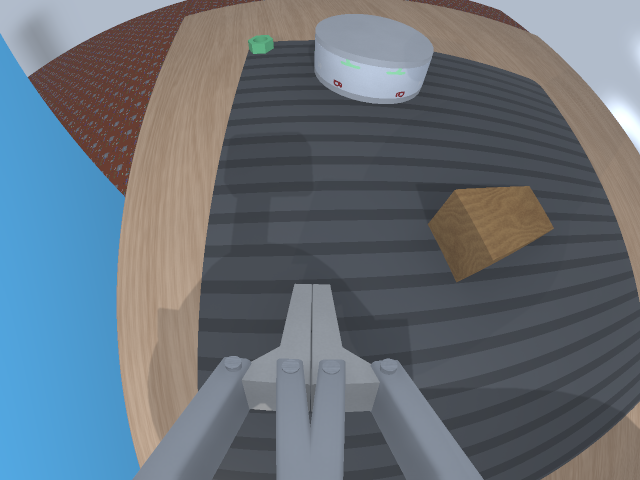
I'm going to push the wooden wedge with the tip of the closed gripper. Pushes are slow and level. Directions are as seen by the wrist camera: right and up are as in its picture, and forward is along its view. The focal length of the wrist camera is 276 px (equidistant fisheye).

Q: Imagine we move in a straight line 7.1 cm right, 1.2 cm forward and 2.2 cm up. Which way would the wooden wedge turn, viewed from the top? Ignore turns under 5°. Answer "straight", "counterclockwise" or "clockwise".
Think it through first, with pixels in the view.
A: The push goes from (312, 298) to (459, 243).
In the view, it goes mostly right.
The center of mass is at (496, 224). Projected to the push's height, it's at (492, 228).
The push's line passes through the center of mass.
Pushing right, through the center of mass, slides it with almost no turn.
Answer: straight

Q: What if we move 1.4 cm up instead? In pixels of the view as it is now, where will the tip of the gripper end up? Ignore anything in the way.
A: (311, 265)

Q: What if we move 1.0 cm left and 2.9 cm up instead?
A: (288, 227)

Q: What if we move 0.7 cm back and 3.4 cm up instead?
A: (311, 214)
